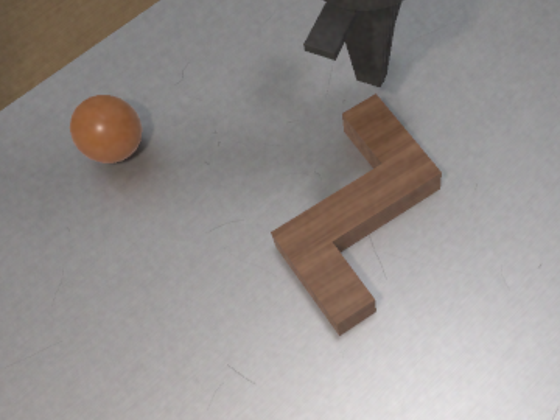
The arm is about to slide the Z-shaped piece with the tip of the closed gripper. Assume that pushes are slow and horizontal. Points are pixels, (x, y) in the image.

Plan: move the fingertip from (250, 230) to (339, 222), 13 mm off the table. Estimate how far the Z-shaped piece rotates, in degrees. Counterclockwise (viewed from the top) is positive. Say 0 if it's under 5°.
21
